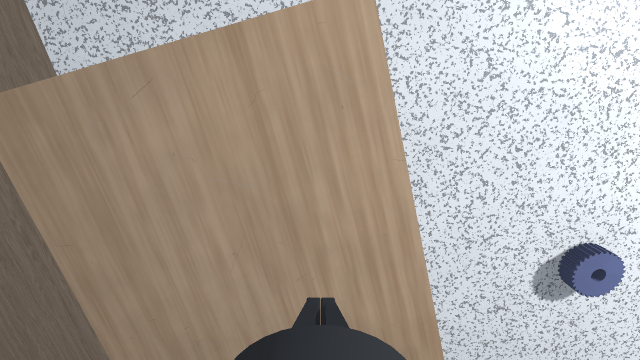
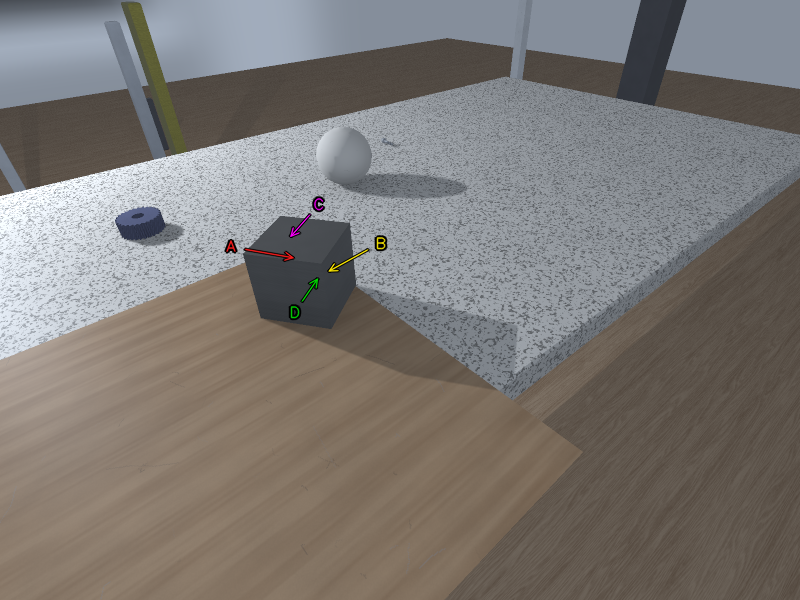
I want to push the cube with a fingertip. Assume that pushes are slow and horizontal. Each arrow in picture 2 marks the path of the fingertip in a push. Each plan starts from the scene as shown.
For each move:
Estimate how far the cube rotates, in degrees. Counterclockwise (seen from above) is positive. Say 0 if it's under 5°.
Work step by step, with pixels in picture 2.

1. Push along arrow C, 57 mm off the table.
Center of mass: (305, 270)
Path: (309, 214) to (291, 236)
Looking along the push, its line passes 12 mm right of the center of mass.
Pushing on the right turns it counterclockwise.
Answer: 19

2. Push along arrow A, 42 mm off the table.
Center of mass: (305, 270)
Path: (245, 249) to (292, 257)
The line of the push goes through the center of mass.
That leaves almost no lever to turn it.
Answer: 0
